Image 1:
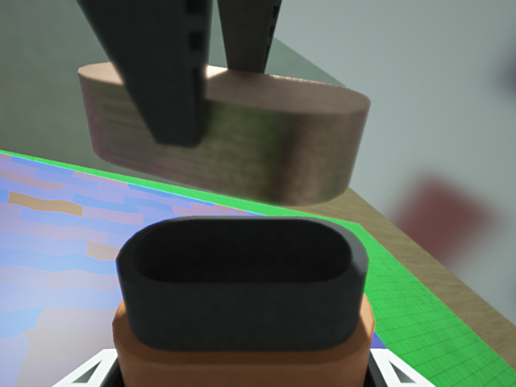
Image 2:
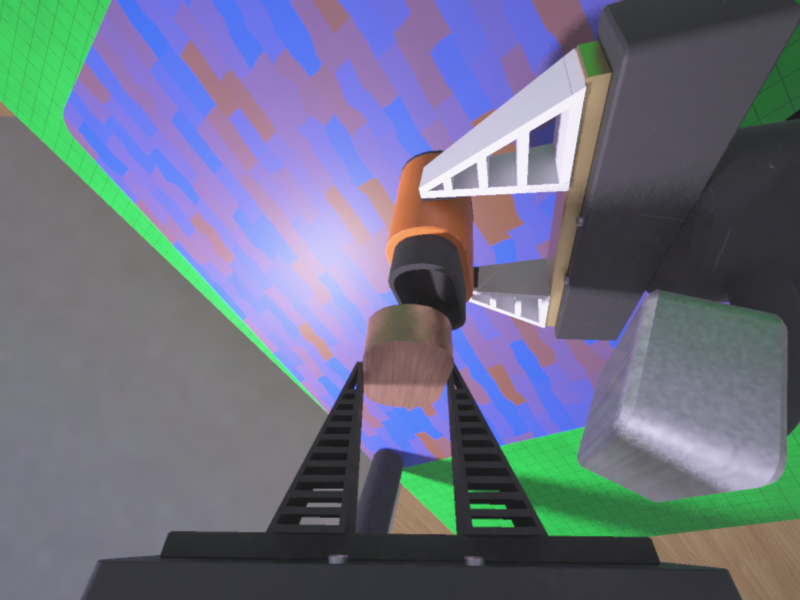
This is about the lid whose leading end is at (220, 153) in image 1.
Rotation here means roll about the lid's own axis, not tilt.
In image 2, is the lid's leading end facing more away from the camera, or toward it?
Away
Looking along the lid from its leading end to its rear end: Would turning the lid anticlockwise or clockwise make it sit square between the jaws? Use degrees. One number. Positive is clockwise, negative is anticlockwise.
5
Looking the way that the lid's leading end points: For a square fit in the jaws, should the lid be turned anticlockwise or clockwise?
Anticlockwise
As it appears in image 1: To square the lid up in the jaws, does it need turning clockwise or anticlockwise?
Anticlockwise
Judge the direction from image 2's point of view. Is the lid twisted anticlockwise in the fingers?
No
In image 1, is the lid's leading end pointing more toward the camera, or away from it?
Away
